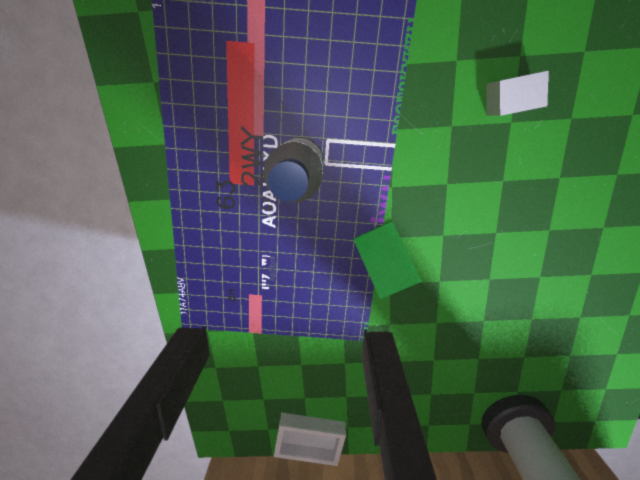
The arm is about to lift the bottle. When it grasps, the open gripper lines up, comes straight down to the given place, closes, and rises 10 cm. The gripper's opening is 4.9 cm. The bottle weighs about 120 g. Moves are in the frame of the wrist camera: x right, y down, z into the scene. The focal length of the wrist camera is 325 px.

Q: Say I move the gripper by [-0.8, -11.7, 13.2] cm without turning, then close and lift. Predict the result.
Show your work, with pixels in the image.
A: Open fingertips: [260, 122] and [327, 123]
Their height above the table: 9.7 cm
Way in: clear.
Between the pads: nothing. They close 1.8 cm to the side of it.
Answer: The fingers miss it, and close on air.
